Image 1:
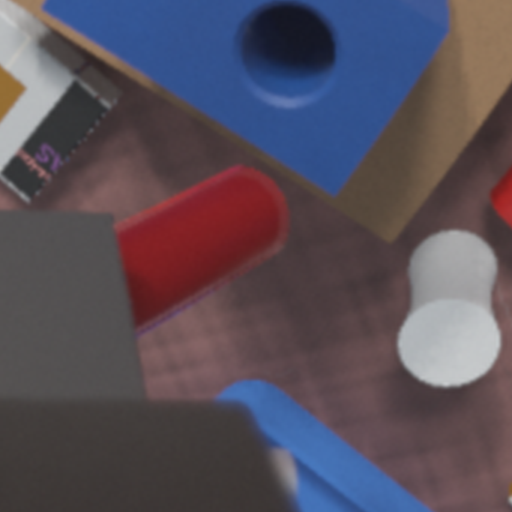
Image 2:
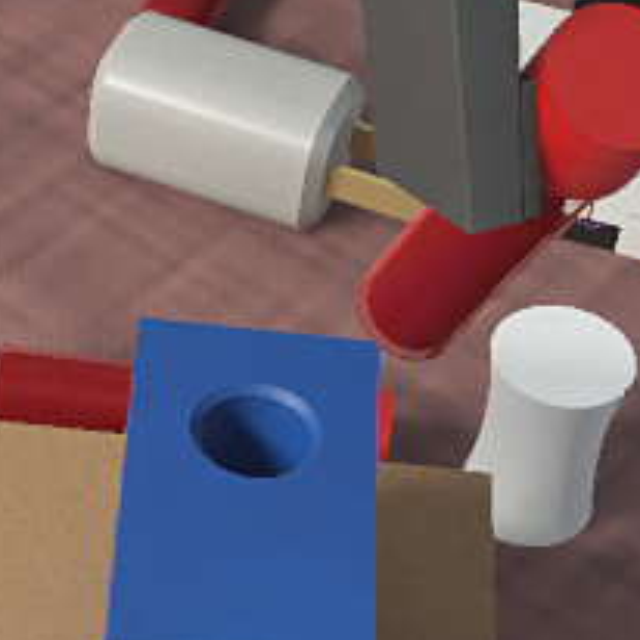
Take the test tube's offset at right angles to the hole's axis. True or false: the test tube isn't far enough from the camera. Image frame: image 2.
False
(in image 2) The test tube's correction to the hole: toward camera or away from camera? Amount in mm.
Toward camera, 9.5 mm.
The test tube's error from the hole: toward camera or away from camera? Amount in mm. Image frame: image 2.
Away from camera, 9.5 mm.
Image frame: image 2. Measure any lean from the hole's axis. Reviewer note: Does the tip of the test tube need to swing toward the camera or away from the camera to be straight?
The tip needs to swing 21° toward the camera.
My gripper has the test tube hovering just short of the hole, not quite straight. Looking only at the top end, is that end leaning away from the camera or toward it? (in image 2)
Toward the camera.
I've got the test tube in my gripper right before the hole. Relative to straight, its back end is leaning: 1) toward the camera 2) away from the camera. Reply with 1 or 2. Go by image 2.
1
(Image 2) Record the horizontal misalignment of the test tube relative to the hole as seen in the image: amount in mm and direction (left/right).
16.1 mm right
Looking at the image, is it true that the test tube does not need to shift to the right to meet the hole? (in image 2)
Yes
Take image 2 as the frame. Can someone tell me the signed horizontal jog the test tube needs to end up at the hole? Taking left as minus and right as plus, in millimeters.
-16.1 mm
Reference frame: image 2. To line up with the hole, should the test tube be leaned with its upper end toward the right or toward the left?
Its upper end should be leaned toward the left.
